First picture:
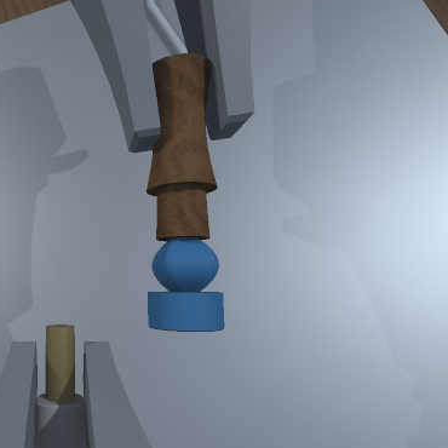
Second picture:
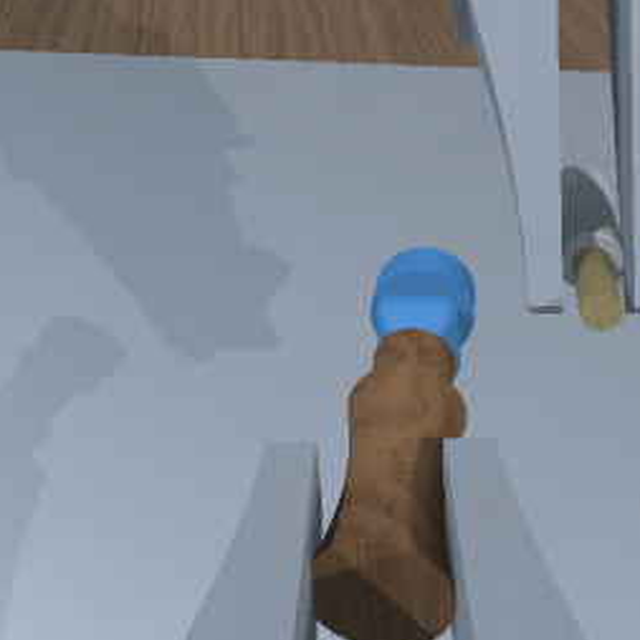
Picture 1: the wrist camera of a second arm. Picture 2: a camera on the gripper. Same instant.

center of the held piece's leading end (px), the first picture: [185, 327]
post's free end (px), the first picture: [60, 326]
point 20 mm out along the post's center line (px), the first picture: [60, 249]
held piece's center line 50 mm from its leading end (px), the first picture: [179, 131]
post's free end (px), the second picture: [601, 313]
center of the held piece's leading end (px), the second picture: [425, 290]
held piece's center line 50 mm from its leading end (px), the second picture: [394, 491]
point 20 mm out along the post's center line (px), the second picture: [614, 382]
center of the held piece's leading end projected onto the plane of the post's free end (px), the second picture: [425, 289]
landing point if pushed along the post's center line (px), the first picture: [185, 328]
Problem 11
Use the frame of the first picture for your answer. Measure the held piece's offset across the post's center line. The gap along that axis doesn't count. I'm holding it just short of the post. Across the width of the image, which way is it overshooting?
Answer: To the right.
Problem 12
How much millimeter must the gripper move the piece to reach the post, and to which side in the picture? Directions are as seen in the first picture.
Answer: 31.3 mm to the left
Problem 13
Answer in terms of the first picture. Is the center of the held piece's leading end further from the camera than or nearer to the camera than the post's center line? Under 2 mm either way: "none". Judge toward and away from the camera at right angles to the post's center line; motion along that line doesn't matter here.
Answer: none
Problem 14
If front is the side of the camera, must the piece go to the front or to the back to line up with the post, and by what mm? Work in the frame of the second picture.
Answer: To the back, 5.2 mm.
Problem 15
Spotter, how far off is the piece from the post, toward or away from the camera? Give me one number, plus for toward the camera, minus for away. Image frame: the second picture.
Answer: +5.2 mm
